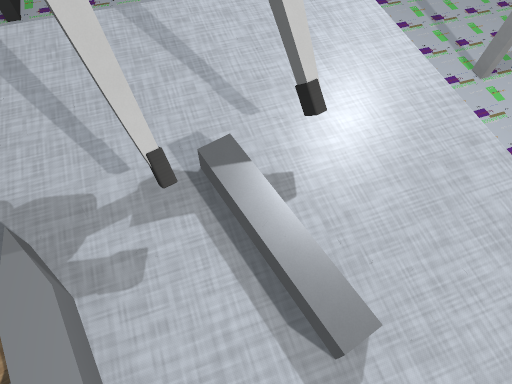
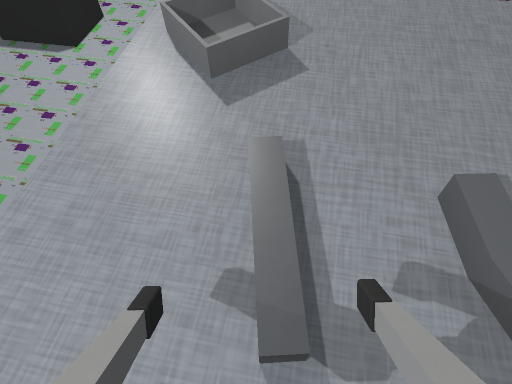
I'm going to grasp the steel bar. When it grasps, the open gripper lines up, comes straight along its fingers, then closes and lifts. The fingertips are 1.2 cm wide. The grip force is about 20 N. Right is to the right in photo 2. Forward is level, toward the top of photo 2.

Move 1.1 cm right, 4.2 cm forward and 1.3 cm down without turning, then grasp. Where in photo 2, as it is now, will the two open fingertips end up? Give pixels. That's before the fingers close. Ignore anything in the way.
[197, 234] and [357, 229]

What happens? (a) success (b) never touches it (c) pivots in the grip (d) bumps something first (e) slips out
a

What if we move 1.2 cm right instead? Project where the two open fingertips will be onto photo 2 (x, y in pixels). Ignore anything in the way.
[186, 299] and [381, 293]

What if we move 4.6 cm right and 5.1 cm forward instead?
[256, 210] and [422, 204]
